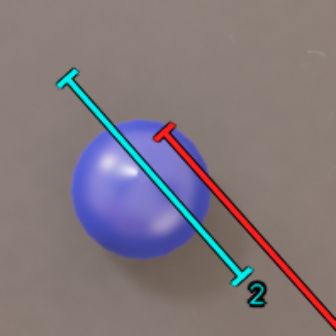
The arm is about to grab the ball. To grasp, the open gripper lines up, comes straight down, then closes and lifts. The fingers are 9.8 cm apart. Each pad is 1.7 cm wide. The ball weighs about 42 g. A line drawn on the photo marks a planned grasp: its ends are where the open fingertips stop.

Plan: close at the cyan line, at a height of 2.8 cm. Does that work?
Yes.
